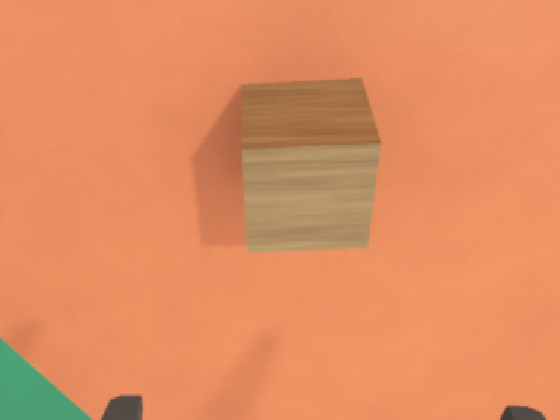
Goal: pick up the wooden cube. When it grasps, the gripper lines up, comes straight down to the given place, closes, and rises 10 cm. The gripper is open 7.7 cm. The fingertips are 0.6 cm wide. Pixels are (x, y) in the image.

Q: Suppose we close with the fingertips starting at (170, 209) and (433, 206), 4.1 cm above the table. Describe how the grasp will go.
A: The fingers miss it, and close on air.
